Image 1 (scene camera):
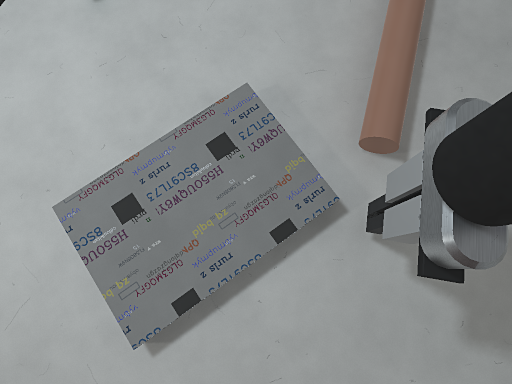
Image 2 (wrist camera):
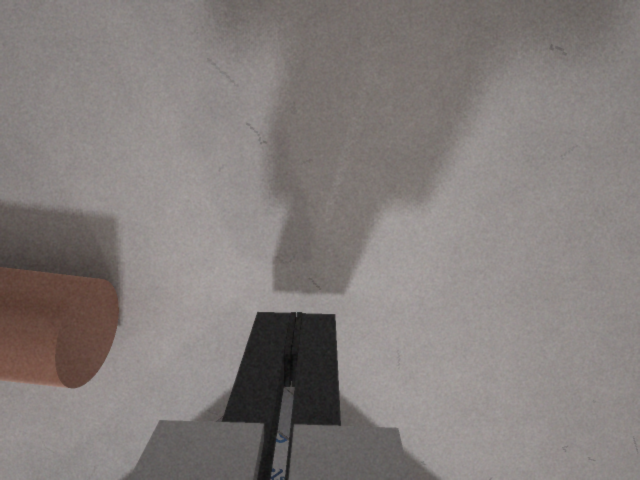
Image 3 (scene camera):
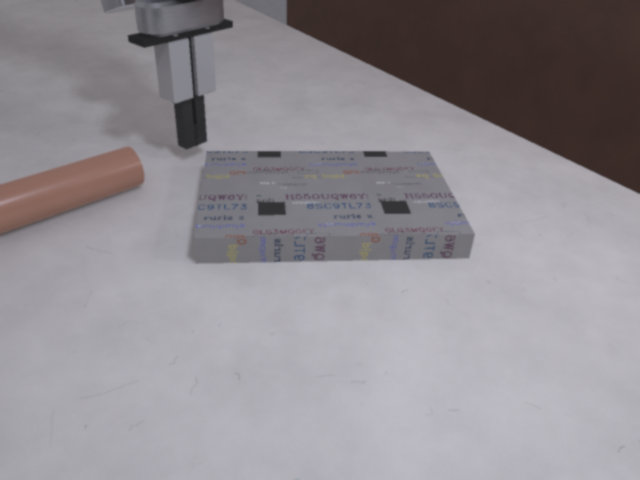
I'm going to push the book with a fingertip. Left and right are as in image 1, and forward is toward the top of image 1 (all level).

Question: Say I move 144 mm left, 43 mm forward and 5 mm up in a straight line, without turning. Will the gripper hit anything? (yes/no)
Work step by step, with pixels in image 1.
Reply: Path of the gripper's tip: (373, 218) to (209, 170)
Height above the table: 15 mm to 19 mm
After 27 mm, a finger hits the book at (339, 198).
Answer: yes
